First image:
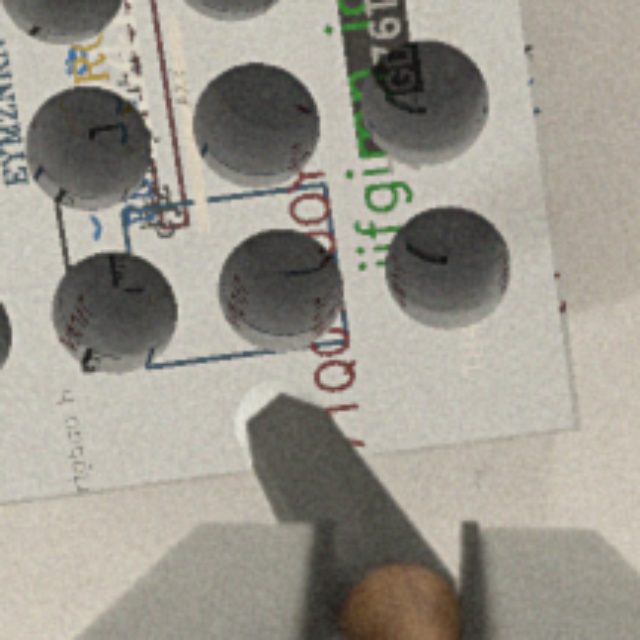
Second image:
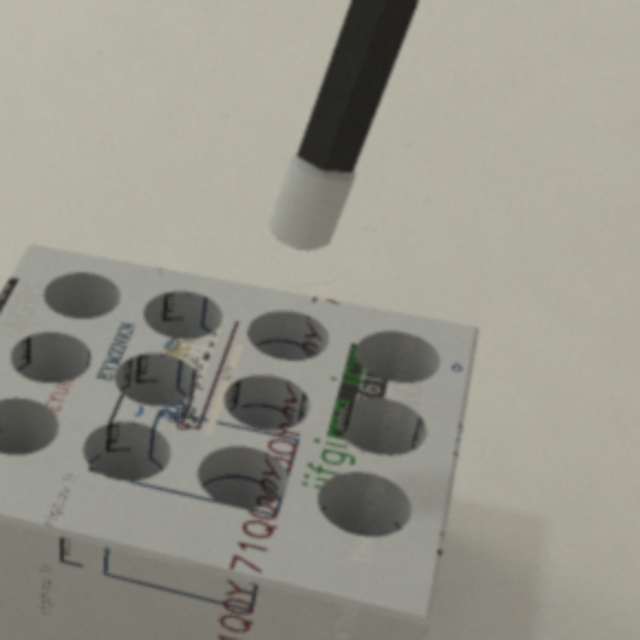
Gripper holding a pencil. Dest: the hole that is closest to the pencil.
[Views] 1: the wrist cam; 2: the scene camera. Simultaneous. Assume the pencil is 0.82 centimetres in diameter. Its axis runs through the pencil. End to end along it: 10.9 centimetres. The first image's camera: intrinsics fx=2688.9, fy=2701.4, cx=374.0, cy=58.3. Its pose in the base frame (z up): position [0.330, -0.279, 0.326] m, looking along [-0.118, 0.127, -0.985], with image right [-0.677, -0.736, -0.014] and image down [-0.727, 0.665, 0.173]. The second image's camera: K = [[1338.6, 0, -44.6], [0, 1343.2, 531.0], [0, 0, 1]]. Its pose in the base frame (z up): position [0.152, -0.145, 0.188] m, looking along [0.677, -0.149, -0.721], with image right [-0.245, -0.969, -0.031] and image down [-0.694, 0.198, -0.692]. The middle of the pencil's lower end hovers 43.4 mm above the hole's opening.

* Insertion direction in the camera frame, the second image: [0.03, 0.69, 0.72]
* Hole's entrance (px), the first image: (281, 290)
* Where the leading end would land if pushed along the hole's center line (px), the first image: (298, 298)
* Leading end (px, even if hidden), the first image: (279, 422)
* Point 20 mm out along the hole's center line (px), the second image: (260, 373)
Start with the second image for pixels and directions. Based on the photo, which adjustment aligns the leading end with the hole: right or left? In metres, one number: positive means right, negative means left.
-0.0017
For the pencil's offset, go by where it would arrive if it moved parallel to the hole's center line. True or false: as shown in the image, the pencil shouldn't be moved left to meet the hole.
False
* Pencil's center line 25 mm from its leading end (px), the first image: (302, 460)
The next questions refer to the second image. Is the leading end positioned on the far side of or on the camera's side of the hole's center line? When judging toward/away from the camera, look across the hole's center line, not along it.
Camera's side
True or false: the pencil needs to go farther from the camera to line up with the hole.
True
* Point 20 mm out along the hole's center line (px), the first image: (271, 342)
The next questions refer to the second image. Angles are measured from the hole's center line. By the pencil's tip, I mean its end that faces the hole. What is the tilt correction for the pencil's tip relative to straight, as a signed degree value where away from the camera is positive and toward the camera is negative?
+9°
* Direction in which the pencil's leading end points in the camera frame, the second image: [-0.17, 0.75, 0.64]
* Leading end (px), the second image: (297, 238)
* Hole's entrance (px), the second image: (242, 476)
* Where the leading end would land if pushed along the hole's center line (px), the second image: (252, 484)
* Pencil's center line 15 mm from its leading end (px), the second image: (338, 126)
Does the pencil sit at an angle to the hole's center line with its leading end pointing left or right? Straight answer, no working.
Left
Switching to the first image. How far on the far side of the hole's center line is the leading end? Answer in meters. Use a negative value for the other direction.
+0.0005
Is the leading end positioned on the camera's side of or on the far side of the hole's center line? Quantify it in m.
Far side, 0.0005 m
